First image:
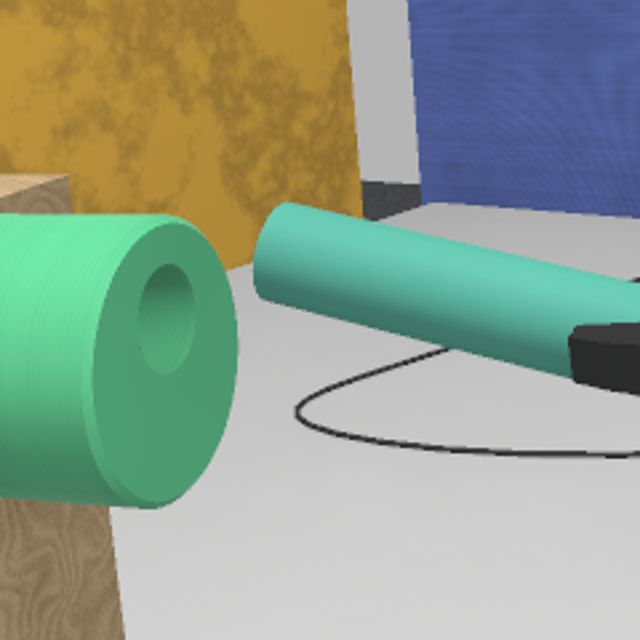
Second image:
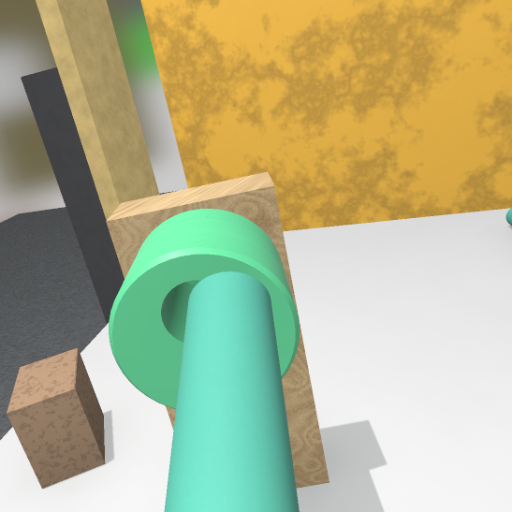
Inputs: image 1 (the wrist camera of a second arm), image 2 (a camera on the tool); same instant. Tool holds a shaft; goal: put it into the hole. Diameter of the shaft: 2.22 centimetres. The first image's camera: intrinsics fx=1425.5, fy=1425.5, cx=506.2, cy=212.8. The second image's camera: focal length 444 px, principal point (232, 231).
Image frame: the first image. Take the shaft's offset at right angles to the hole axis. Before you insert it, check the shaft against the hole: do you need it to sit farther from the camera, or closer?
Closer
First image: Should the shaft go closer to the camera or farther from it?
Closer
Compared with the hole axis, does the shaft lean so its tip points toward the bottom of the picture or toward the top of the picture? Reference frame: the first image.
up
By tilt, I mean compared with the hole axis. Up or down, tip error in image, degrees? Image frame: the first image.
Up 12°
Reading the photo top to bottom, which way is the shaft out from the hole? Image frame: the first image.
Toward the top
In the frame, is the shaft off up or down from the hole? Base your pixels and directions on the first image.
up
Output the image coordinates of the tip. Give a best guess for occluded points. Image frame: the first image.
(278, 251)
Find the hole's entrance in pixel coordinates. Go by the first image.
(167, 318)
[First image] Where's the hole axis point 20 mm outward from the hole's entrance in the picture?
(250, 321)
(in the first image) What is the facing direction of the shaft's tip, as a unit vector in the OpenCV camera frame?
[-0.93, -0.21, 0.30]
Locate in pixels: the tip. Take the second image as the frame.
(229, 305)
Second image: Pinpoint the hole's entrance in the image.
(198, 313)
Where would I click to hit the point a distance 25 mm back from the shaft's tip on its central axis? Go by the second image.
(230, 379)
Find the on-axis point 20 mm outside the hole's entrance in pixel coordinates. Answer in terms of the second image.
(194, 349)
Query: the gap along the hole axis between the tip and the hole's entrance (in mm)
21.4
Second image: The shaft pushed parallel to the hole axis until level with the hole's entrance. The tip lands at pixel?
(229, 272)
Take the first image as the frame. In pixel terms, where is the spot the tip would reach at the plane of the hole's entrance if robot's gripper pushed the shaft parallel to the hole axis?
(191, 250)
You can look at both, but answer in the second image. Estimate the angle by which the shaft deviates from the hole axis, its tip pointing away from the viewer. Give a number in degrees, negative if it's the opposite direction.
-12
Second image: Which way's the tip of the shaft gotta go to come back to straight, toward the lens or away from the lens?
Away
